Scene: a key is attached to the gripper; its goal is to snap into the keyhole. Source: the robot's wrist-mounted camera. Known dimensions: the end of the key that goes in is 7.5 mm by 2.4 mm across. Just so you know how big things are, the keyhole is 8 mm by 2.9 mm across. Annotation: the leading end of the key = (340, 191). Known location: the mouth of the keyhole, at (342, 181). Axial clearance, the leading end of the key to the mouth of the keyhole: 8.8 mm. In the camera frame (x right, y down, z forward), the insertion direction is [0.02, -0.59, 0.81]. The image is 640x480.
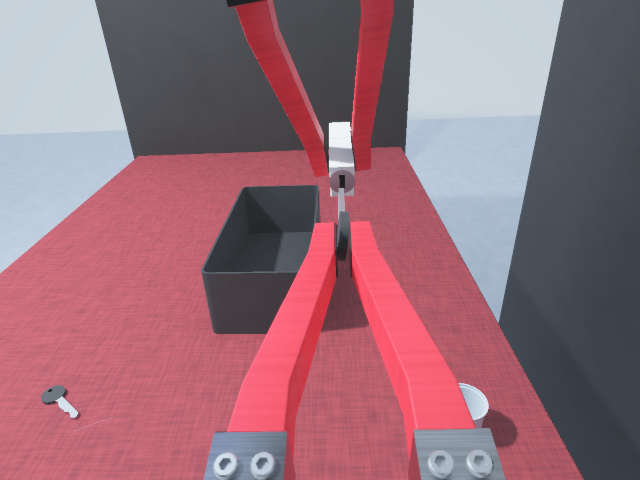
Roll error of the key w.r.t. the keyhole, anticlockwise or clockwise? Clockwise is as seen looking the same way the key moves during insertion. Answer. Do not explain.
clockwise
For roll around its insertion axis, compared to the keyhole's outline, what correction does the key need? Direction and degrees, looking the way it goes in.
Counterclockwise 7°
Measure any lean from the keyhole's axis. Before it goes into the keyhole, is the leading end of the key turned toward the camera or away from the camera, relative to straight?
away
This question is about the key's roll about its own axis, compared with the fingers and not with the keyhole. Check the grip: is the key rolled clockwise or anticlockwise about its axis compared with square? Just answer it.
clockwise
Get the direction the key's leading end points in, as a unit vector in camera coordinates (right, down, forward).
[0.03, -0.52, 0.85]
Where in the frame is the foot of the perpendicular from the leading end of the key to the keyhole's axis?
(342, 190)
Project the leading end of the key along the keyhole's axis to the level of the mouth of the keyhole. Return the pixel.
(340, 182)
